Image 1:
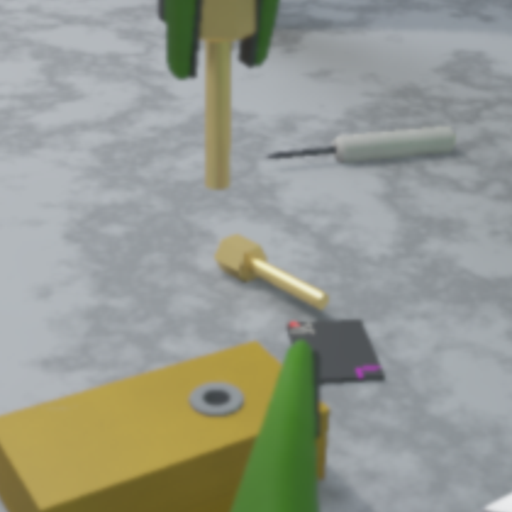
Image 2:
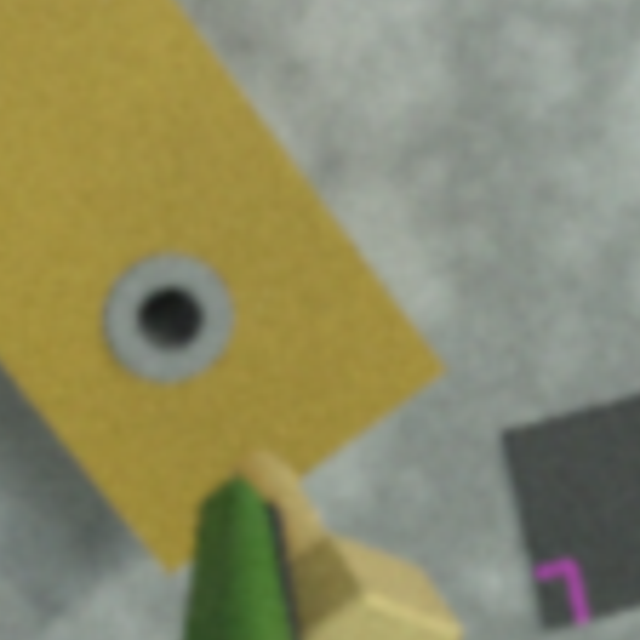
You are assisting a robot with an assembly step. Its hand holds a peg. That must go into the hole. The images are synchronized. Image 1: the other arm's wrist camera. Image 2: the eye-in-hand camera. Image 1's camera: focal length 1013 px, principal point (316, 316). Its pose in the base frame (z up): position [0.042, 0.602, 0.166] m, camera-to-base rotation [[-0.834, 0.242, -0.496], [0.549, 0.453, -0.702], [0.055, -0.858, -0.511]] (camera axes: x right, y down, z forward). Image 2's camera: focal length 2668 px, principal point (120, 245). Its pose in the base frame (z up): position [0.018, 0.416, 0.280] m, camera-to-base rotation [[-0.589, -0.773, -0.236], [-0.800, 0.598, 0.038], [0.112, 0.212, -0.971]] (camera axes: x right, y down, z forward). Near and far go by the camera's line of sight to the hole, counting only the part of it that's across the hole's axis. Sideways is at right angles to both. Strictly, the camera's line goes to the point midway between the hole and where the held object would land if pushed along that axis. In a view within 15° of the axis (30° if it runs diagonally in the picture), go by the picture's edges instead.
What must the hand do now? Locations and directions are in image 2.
It's lined up and straight, so slide it straight in.
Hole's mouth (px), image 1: (216, 396)
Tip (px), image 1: (217, 185)
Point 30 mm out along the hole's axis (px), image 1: (217, 288)
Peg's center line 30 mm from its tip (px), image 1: (218, 44)
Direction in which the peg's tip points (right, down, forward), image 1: [-0.05, 0.86, 0.51]
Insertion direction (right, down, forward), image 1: [-0.05, 0.86, 0.51]
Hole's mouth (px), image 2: (169, 320)
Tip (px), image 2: (259, 484)
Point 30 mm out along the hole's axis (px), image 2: (213, 400)
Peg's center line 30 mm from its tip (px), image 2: (330, 615)
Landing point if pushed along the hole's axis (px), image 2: (169, 319)
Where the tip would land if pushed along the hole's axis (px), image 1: (216, 396)

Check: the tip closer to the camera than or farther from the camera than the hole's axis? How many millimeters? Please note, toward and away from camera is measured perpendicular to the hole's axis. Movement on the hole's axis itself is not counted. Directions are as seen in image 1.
0.0 mm
